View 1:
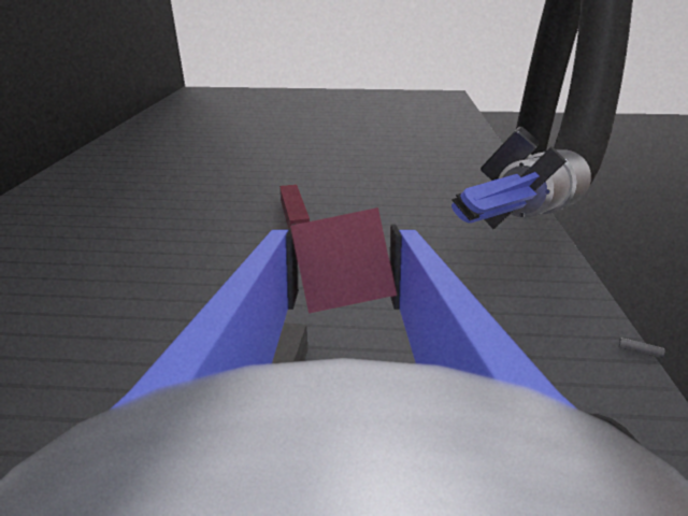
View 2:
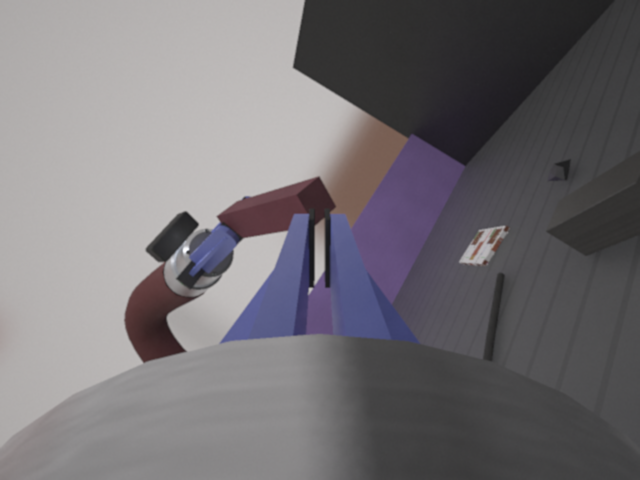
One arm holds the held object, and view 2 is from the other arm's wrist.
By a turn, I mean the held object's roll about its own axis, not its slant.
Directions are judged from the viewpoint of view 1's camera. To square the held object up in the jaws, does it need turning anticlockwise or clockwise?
clockwise

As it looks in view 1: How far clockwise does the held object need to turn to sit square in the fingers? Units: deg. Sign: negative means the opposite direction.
11.8
